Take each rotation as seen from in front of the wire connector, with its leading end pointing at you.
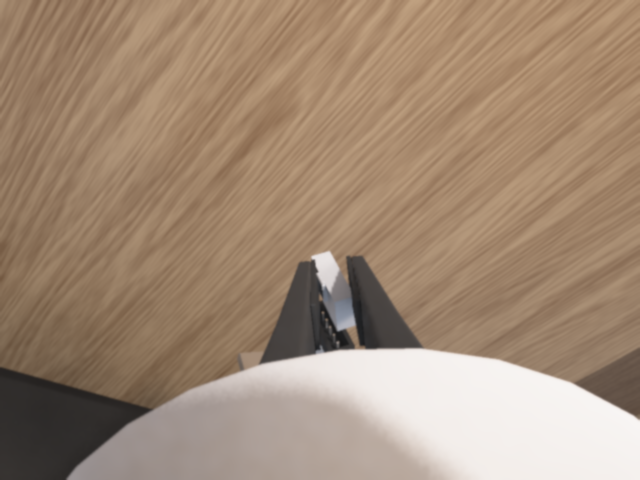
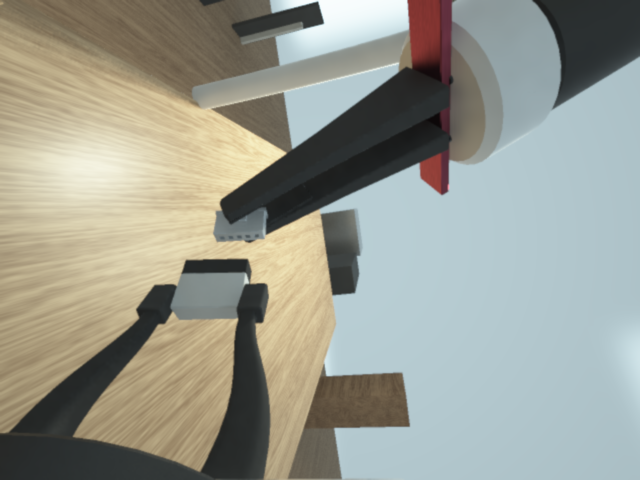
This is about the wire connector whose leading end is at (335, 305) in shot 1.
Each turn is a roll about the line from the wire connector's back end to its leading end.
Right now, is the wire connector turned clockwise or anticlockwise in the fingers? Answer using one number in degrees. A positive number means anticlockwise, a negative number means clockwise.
-15
